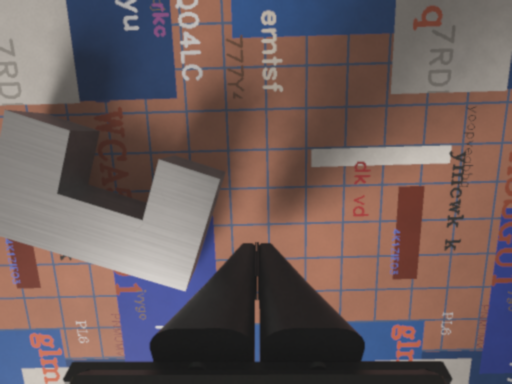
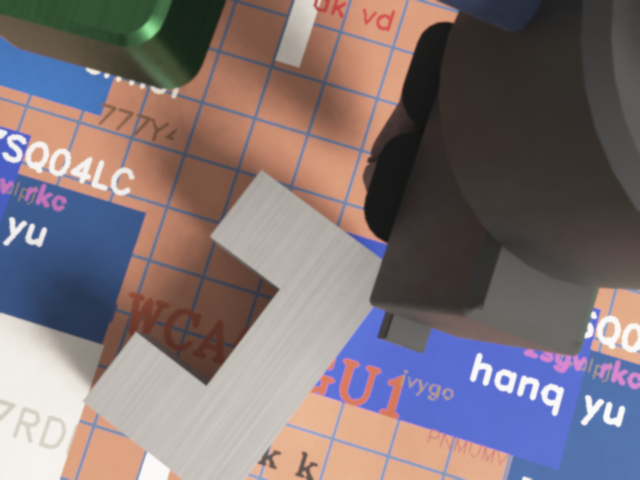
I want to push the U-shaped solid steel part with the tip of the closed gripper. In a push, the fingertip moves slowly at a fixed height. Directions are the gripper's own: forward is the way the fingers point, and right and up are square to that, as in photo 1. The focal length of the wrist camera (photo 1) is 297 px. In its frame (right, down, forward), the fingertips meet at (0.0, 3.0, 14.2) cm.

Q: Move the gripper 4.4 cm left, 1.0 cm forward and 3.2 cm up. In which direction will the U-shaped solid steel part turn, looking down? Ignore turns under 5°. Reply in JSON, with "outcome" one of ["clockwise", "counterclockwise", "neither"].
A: {"outcome": "counterclockwise"}
